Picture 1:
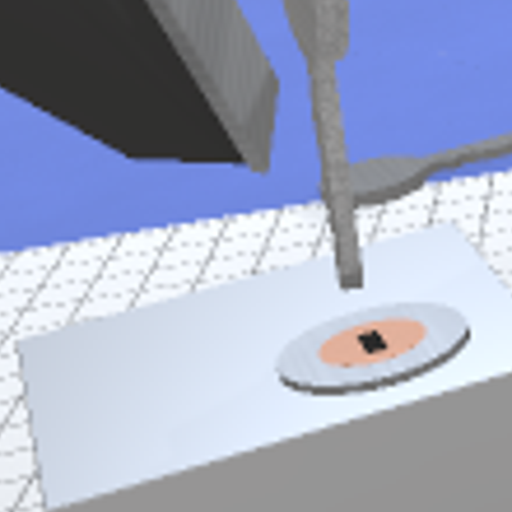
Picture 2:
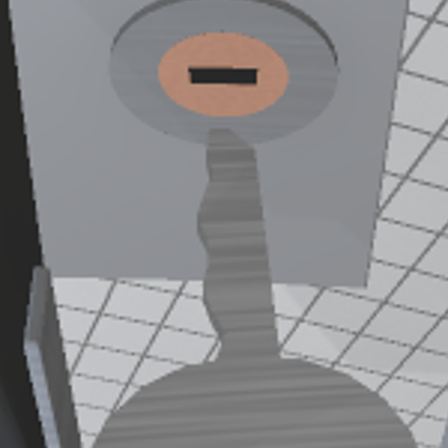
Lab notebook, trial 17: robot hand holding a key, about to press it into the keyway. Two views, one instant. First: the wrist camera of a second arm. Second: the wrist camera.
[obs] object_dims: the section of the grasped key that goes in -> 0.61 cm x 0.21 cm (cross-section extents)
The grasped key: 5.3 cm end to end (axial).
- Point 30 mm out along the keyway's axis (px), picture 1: (301, 82)
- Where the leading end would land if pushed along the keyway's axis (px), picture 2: (222, 80)
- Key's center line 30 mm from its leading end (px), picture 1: (313, 21)
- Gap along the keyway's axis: 0.7 cm
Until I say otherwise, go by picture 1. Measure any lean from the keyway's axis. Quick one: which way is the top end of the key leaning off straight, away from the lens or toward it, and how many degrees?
Toward the lens, 7°
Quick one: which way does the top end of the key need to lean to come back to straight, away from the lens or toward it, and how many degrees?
Away from the lens, 7°
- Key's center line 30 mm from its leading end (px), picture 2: (245, 400)
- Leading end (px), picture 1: (350, 285)
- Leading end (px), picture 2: (218, 136)
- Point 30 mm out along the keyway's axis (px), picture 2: (204, 342)
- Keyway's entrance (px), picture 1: (372, 342)
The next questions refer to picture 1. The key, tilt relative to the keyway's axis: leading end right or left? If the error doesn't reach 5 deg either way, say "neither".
Left
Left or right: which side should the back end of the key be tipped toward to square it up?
Left
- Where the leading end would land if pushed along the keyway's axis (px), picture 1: (366, 344)
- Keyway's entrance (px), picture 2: (223, 75)
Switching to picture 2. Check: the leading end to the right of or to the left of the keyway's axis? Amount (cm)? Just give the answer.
0.0 cm
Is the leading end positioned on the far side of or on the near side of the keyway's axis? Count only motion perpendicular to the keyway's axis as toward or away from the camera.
Far side
